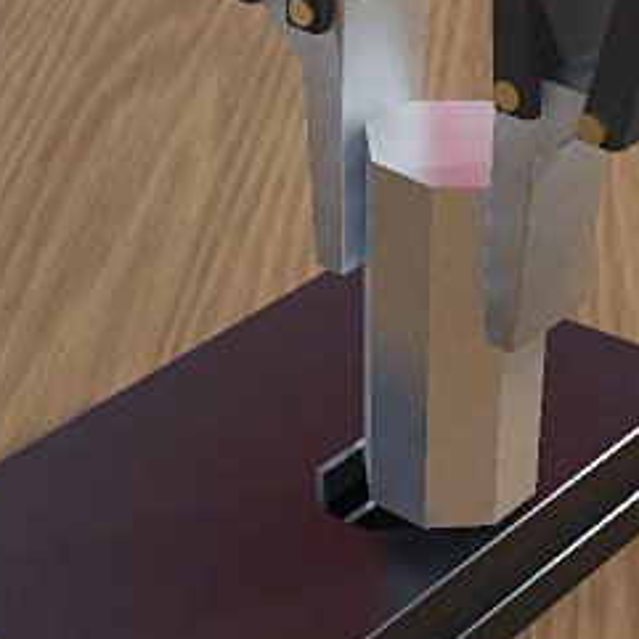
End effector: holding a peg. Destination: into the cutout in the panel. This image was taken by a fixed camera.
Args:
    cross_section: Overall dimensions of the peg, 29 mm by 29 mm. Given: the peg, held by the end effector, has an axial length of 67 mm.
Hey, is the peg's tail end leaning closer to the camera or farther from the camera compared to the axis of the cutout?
Closer

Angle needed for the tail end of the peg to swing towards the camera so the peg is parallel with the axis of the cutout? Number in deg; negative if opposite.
-3

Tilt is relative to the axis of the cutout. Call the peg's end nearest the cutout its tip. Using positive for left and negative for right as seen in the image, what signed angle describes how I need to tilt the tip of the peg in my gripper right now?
-7°

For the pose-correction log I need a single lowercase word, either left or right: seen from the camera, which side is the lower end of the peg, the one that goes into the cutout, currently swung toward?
left

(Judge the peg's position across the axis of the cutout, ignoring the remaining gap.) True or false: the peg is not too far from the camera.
True

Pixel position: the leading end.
(450,476)

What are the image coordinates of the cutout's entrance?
(402,478)

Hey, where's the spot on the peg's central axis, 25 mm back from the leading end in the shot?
(453,360)

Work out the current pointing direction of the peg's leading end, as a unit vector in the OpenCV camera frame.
[-0.12, 0.80, 0.59]

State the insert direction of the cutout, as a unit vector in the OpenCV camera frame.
[0.01, 0.82, 0.58]

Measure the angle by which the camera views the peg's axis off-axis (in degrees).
53

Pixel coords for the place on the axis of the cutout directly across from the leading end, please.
(399,453)

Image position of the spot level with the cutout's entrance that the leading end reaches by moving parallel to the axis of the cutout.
(453,502)

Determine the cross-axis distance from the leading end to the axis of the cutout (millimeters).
12.9
